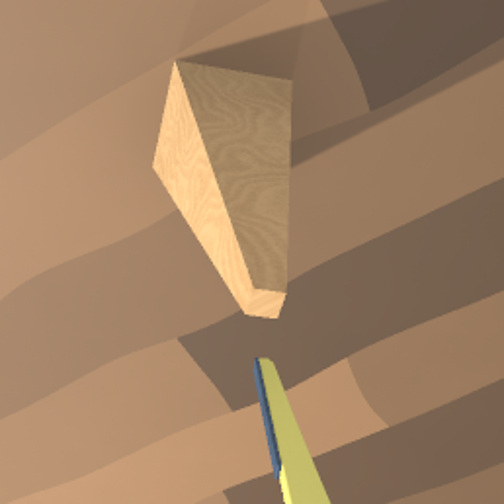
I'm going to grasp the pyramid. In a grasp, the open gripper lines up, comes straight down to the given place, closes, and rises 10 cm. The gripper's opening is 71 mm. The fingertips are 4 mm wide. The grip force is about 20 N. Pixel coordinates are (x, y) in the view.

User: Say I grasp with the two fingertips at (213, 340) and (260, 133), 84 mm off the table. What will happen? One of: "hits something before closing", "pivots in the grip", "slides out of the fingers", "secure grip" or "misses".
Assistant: secure grip
